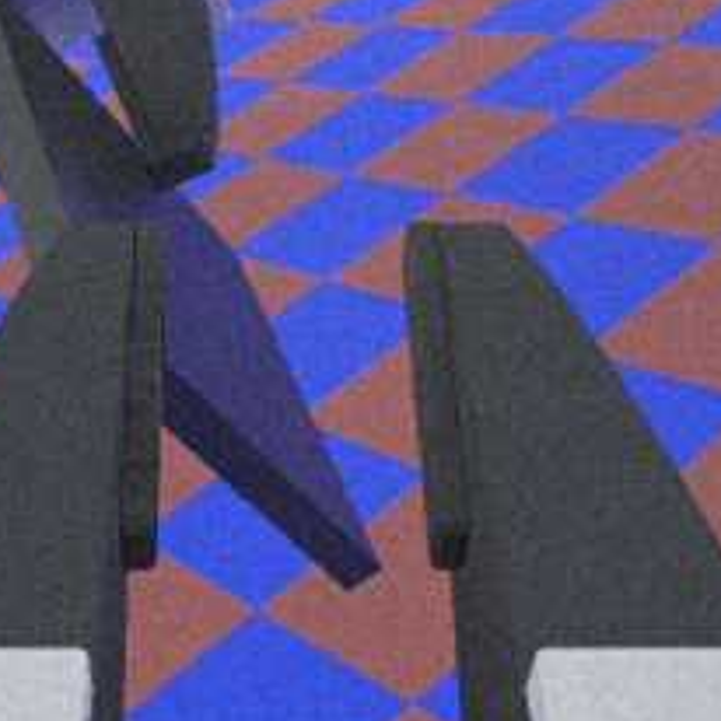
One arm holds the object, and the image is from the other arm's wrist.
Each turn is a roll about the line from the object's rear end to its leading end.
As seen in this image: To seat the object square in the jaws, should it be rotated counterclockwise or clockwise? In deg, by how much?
14.4 deg clockwise
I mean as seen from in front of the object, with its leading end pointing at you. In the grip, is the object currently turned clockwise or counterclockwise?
counterclockwise
